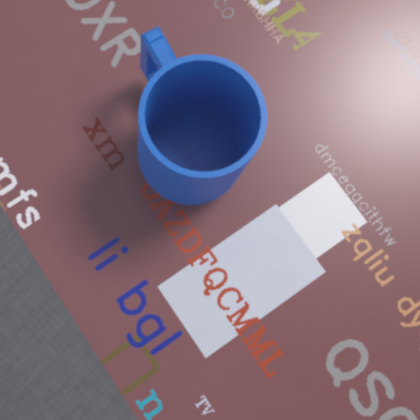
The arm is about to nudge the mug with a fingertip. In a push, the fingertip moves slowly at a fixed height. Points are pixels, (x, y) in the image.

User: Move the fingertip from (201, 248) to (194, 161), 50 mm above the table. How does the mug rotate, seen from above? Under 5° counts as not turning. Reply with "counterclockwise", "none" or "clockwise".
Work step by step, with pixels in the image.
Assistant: In the image, it goes mostly up.
The center of mass is at (190, 129). Projected to the push's height, it's at (192, 124).
The push's line passes through the center of mass.
Pushing up, through the center of mass, slides it with almost no turn.
Answer: none
